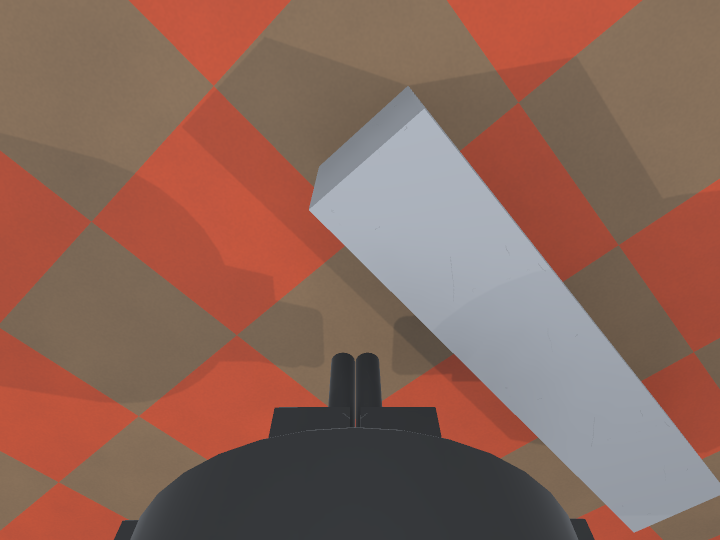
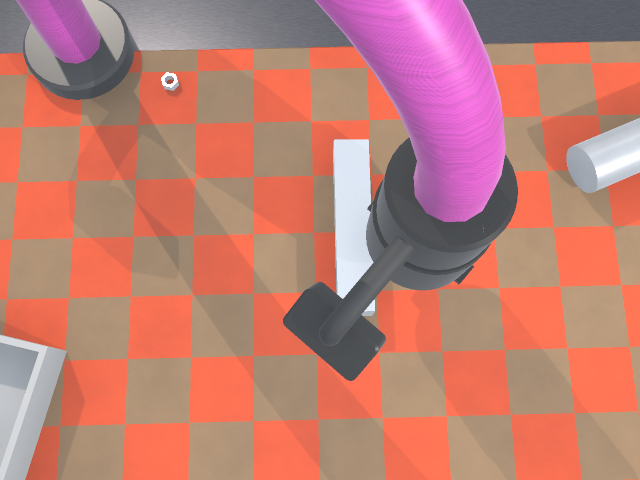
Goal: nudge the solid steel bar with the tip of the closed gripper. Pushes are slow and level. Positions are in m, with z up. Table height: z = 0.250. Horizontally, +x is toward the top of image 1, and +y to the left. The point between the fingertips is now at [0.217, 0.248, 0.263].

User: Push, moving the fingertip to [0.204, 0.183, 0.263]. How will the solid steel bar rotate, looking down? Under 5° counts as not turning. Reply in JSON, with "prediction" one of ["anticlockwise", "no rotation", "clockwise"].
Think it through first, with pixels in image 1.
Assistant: The push goes from [355, 380] to [578, 413].
In image 1, it goes mostly right.
The center of mass is at [536, 340].
The push's line passes below the center of mass.
Pushing right, below the center of mass, turns it counterclockwise.
Answer: {"prediction": "anticlockwise"}

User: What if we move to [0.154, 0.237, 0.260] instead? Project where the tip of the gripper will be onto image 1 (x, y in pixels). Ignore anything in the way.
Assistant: [385, 511]

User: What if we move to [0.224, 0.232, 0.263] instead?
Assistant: [414, 361]

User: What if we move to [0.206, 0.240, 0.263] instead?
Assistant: [383, 410]
